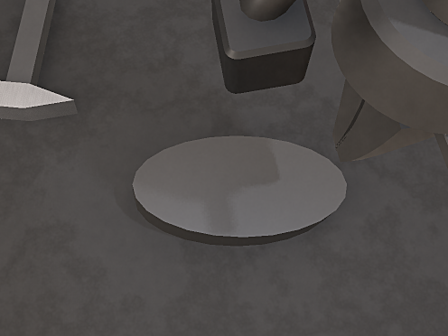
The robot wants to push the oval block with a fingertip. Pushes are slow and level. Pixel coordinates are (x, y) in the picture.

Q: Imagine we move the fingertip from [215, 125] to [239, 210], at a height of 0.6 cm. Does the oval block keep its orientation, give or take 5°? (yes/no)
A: yes
